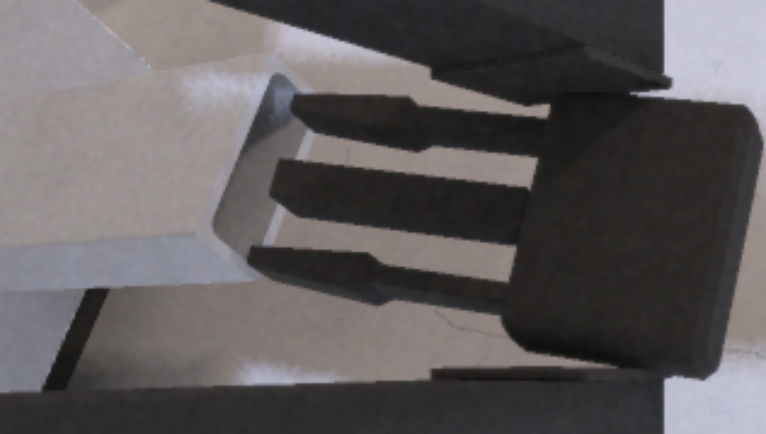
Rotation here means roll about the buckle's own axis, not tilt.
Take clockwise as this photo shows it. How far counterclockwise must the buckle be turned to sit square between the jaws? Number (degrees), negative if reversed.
15

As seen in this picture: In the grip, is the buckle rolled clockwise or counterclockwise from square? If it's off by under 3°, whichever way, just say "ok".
Clockwise

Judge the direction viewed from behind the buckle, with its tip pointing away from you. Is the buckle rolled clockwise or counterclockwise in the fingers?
Clockwise

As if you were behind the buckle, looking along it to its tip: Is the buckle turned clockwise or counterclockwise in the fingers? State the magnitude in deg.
15° clockwise
